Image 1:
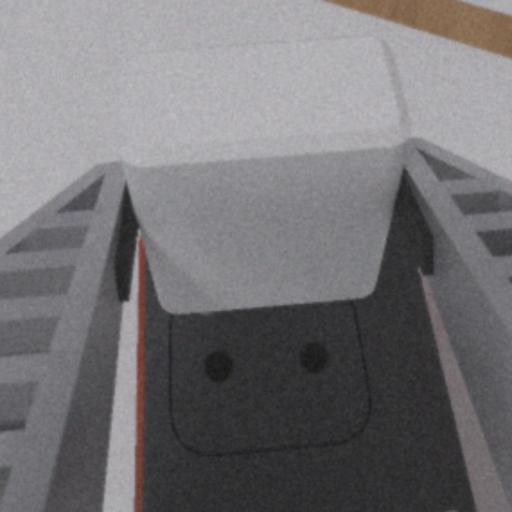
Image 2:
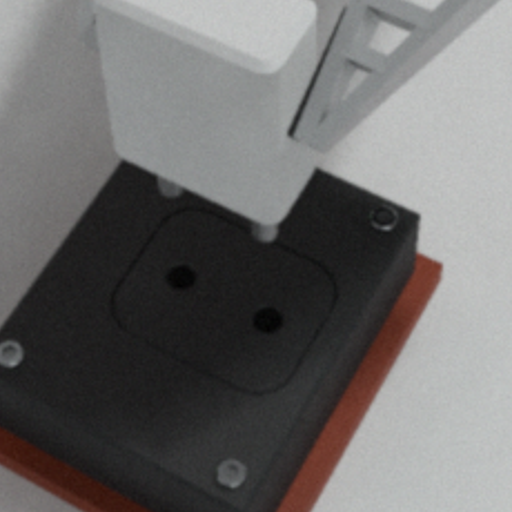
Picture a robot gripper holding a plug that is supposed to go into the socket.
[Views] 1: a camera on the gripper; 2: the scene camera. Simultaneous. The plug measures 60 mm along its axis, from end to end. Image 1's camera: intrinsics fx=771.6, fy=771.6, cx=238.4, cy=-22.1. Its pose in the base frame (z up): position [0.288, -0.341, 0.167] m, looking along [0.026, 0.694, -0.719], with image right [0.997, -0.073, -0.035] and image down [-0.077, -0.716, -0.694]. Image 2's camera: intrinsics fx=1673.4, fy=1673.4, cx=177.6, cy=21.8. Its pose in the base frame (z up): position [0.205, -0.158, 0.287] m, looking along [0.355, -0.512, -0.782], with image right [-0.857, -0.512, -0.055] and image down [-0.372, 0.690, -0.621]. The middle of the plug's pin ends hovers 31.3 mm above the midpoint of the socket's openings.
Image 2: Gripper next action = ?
It's lined up and straight, so slide it straight in.

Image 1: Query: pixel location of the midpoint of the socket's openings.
(266, 361)

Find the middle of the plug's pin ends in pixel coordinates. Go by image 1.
(265, 298)

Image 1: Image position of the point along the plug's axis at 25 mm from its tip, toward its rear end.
(263, 230)

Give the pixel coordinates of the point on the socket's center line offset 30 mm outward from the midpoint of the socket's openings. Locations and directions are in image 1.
(265, 301)

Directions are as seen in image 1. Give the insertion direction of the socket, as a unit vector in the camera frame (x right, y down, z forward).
[0.03, 0.69, 0.72]

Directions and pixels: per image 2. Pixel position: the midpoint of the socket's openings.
(223, 297)

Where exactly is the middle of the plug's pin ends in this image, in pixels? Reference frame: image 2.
(217, 210)

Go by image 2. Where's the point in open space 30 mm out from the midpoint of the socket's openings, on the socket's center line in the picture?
(218, 214)

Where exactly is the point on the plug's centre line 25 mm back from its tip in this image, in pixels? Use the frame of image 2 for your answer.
(212, 129)

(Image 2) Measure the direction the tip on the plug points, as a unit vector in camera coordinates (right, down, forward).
[0.06, 0.62, 0.78]

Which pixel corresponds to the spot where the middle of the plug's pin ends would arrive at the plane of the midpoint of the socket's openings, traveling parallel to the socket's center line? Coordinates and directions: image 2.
(223, 297)

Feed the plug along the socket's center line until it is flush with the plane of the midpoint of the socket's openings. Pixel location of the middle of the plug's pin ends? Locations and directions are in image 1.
(266, 361)
